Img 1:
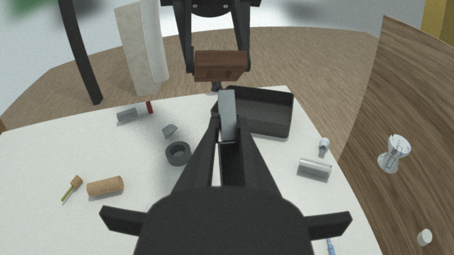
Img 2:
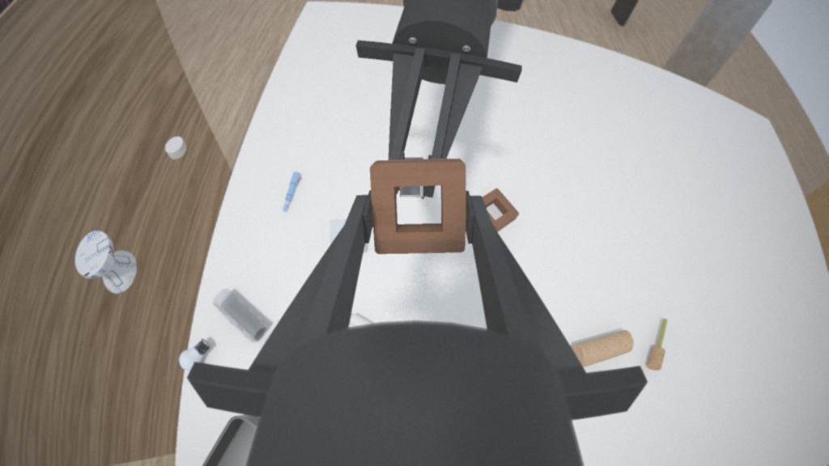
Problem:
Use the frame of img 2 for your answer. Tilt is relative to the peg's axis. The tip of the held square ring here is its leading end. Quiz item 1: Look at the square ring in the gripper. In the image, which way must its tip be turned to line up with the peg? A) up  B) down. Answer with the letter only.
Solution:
B
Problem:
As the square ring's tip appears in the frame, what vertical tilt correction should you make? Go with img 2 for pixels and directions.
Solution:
Tip tilted down
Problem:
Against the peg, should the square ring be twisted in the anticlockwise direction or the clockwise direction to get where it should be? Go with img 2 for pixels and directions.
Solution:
clockwise
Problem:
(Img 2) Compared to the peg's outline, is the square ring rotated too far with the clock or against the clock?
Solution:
against
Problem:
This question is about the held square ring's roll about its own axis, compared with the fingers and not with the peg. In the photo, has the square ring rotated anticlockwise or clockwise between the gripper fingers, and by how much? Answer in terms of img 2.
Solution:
It has rotated 2° anticlockwise between the fingers.
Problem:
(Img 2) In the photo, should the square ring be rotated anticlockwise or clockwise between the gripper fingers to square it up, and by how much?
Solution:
It should be rotated 2° clockwise between the fingers.
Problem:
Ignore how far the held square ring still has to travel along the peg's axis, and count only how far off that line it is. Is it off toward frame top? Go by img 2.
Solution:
No
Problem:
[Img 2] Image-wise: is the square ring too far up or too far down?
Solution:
Too far down
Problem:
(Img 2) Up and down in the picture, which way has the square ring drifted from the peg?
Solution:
Down
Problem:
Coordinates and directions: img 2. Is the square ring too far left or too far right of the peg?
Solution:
right
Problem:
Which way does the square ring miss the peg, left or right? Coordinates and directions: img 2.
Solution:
right
